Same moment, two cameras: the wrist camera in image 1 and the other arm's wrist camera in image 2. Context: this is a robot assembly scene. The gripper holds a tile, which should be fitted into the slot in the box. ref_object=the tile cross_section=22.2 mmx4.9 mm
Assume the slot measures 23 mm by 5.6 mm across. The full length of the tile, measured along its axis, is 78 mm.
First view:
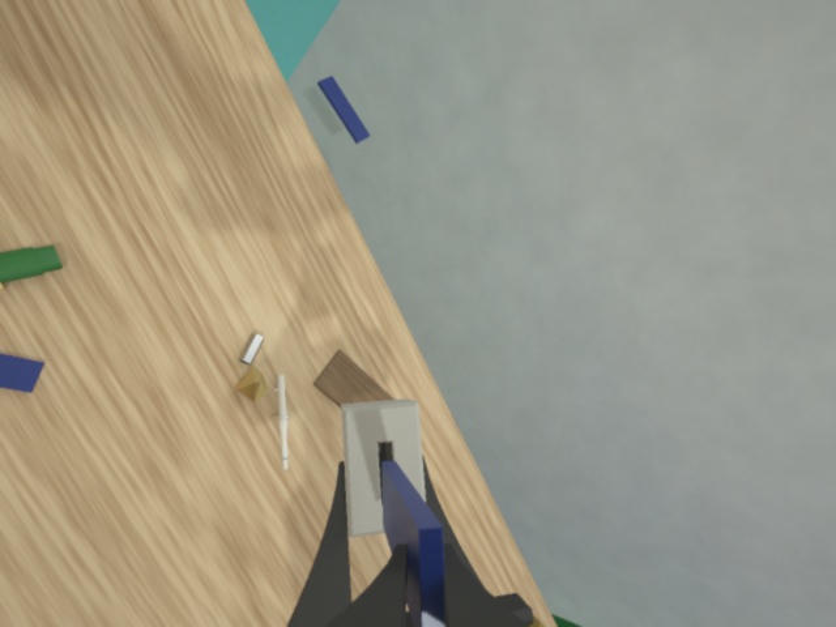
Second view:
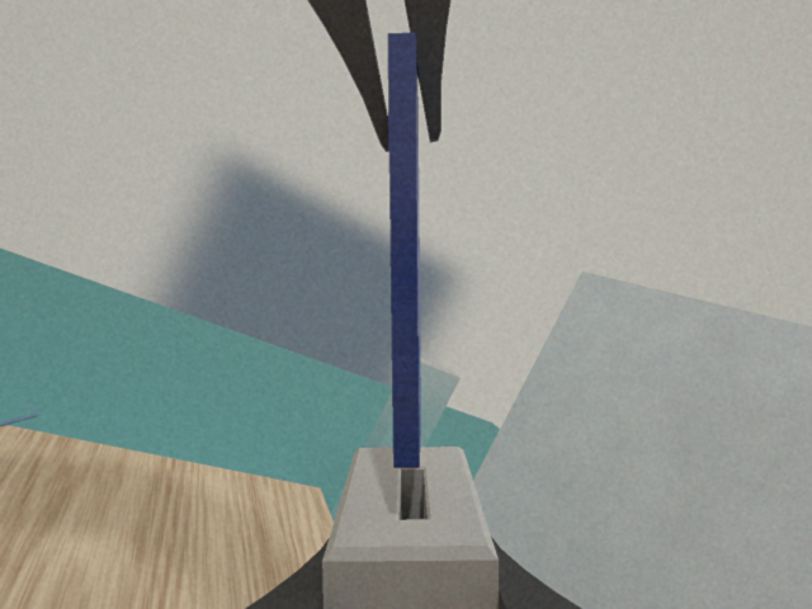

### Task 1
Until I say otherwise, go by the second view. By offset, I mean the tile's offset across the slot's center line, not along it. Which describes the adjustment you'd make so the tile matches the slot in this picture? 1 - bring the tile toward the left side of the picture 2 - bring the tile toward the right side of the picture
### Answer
2

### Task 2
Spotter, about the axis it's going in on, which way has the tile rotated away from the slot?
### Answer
Clockwise

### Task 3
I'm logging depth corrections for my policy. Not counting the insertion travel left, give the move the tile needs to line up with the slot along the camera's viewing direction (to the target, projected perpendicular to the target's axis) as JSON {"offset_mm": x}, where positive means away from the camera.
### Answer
{"offset_mm": 5}

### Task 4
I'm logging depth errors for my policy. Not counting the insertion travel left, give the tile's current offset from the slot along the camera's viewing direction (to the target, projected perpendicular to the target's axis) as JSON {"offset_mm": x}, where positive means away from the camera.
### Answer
{"offset_mm": -5}
